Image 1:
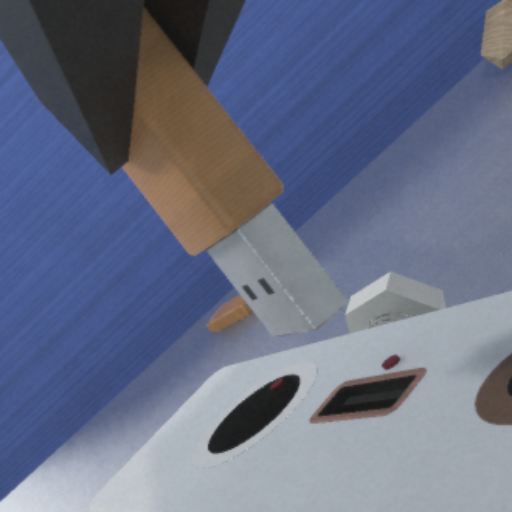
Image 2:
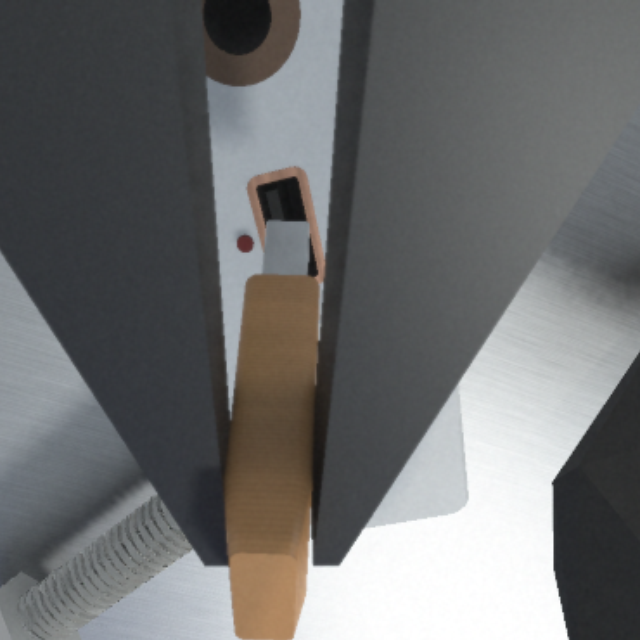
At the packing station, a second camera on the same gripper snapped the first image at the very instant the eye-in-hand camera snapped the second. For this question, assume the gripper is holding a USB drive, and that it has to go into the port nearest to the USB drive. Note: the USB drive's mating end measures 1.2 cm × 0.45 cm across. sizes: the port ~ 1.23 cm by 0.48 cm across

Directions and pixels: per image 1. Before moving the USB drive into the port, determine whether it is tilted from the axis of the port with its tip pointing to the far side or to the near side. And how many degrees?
Near side, 5°
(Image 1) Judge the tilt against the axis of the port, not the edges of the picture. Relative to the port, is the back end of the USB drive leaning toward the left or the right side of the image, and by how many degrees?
Toward the right side, 2 degrees
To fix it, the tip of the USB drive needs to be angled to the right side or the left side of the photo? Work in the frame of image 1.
It needs to be angled to the right side.
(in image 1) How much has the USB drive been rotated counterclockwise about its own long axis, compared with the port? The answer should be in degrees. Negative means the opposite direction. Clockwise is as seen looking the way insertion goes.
-14
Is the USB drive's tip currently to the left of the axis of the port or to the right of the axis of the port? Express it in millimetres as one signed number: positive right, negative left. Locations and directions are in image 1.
+0.5
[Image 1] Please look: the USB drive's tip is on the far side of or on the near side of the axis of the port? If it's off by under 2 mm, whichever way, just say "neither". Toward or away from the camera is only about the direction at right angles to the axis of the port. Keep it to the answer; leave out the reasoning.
neither
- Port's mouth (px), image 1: (364, 397)
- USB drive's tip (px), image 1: (309, 321)
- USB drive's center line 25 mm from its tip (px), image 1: (156, 124)
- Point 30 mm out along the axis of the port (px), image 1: (176, 168)
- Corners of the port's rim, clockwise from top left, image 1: (341, 387), (418, 374), (392, 408), (315, 417)
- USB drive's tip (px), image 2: (287, 271)
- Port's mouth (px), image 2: (288, 232)
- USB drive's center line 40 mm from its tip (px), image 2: (266, 560)
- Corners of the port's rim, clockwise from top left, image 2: (255, 185), (297, 175), (319, 276), (280, 284)
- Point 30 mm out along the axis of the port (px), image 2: (291, 398)
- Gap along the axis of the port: 9.7 mm
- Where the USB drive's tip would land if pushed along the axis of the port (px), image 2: (286, 224)
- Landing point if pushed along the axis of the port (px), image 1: (371, 396)
